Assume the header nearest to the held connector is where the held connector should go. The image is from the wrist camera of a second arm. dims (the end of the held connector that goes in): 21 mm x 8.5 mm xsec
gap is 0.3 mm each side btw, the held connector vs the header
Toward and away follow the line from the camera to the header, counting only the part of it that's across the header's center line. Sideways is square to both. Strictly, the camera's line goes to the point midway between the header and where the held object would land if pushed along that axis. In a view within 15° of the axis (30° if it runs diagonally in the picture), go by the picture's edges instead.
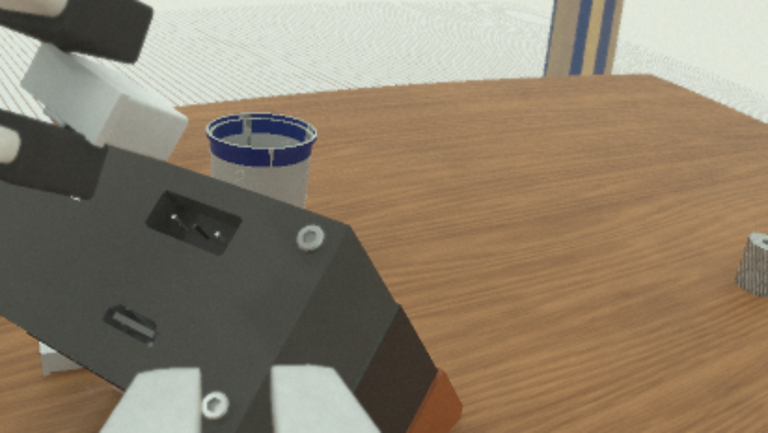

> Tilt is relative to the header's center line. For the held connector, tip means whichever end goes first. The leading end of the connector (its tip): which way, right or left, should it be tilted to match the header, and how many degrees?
Left, 20°

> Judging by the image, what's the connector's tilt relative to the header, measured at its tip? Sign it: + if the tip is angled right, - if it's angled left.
20°

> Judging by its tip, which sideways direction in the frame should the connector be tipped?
Left

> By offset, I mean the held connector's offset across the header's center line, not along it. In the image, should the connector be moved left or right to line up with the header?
Left

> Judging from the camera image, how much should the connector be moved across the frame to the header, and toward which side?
6 mm toward the left

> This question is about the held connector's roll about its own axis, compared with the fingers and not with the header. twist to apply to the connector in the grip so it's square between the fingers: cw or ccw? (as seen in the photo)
ccw

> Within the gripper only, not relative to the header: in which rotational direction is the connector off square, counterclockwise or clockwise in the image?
Clockwise

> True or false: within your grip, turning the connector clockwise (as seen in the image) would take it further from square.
True

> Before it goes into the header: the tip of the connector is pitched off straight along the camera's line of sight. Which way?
Away from the lens

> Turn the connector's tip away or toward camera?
toward

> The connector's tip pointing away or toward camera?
away

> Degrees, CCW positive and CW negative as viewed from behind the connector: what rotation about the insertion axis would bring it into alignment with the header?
15°

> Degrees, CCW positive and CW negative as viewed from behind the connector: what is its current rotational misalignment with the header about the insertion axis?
-15°

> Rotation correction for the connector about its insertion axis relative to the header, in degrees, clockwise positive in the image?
-15
